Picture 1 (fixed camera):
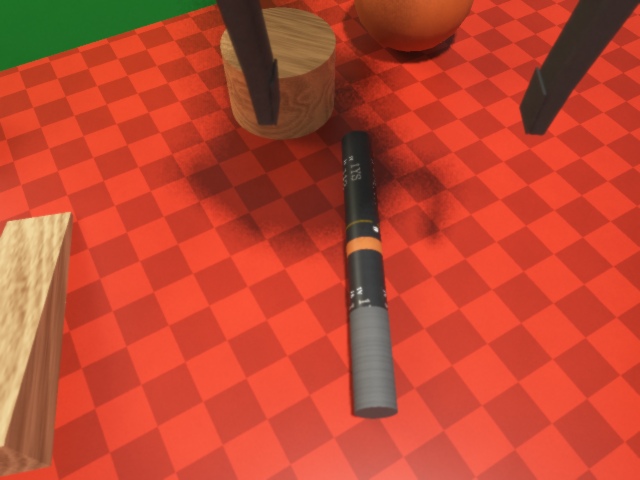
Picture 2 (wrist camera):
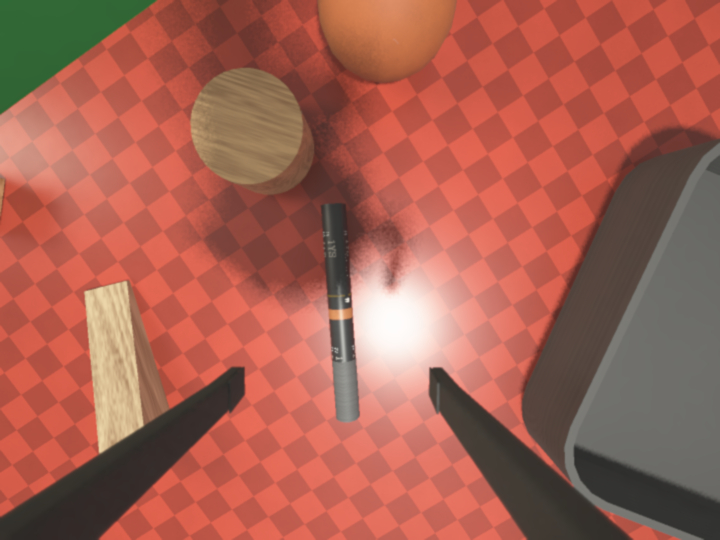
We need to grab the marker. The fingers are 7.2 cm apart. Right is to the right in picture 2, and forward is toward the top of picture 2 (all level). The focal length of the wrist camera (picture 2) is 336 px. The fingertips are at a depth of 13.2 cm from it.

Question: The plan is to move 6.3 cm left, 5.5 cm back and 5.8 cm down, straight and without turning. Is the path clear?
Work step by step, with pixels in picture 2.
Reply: Path of the gripper's tip: (336, 380) to (236, 429)
Height above the table: 9.6 cm to 3.8 cm
Nothing is in the way.
Answer: Yes.
